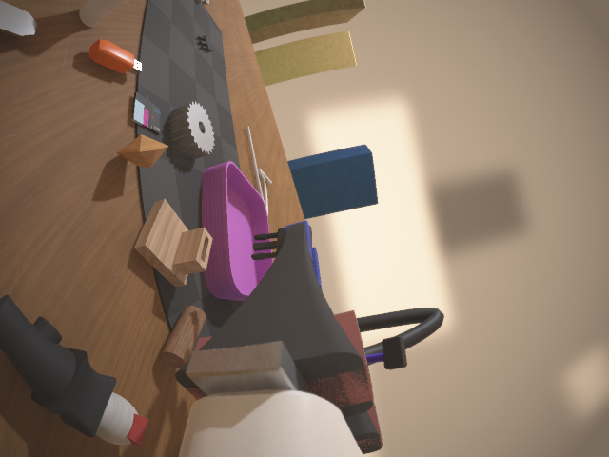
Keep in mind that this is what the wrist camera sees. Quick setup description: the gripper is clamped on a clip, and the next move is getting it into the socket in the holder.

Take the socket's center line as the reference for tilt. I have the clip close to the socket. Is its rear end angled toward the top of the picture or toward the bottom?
Bottom
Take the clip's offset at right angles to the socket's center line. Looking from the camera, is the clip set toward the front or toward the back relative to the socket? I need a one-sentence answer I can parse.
It is set toward the back.
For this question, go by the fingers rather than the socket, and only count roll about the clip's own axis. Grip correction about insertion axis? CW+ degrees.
+27°
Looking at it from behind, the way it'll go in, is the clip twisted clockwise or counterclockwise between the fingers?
counterclockwise
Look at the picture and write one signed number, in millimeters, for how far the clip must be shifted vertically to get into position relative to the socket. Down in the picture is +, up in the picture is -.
-5.7 mm
